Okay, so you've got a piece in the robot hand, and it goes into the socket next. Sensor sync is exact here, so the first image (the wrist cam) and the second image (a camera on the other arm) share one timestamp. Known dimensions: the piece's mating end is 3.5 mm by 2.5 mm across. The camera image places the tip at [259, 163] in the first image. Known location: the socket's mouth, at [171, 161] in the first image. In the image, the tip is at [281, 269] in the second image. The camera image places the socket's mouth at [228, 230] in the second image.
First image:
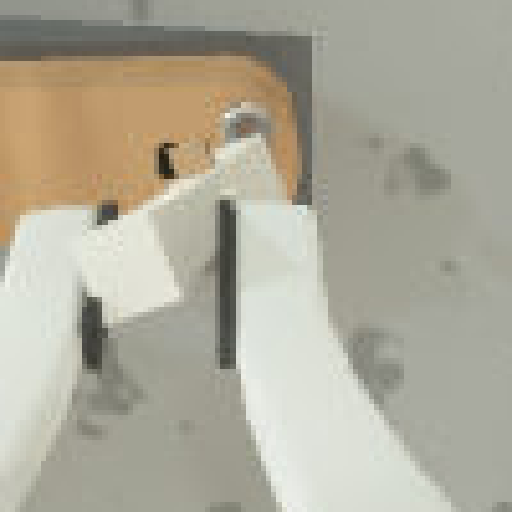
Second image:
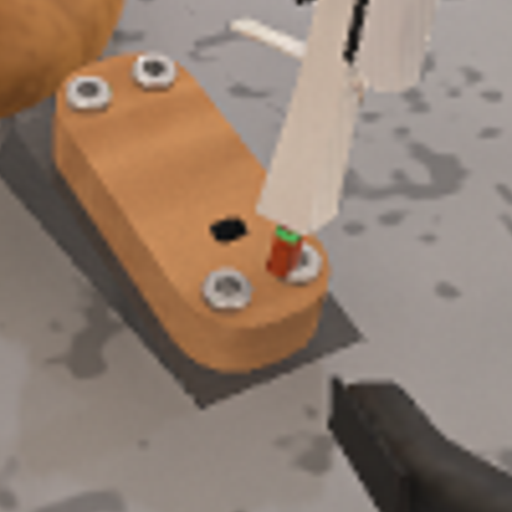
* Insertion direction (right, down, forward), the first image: [0.01, -0.49, 0.87]
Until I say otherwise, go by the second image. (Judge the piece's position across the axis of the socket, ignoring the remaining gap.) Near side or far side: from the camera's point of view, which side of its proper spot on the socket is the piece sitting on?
Near side
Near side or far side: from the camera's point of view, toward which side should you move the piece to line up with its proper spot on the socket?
Far side
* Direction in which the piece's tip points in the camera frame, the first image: [0.25, -0.24, 0.94]
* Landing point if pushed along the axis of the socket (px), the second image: [277, 285]
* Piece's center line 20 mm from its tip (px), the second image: [322, 113]
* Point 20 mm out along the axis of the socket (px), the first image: [164, 251]
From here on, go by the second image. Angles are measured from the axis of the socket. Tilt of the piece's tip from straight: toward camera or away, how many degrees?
Toward, 20°
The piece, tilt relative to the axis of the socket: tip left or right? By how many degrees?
3° left
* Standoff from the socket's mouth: 2.9 mm
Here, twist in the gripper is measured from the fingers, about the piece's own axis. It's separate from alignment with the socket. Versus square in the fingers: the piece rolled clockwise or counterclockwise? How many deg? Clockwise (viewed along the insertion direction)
Hard to tell from this view: somewhere between 4° clockwise and 36° counterclockwise. I'd look again from closer, or from another side.
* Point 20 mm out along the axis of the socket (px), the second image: [248, 111]
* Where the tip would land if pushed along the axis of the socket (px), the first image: [259, 152]
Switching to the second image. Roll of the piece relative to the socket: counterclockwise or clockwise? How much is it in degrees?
Can't tell exactly from this view: somewhere between 17° counterclockwise and 56° counterclockwise. A closer look or another angle would help.
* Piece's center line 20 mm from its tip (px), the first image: [213, 200]
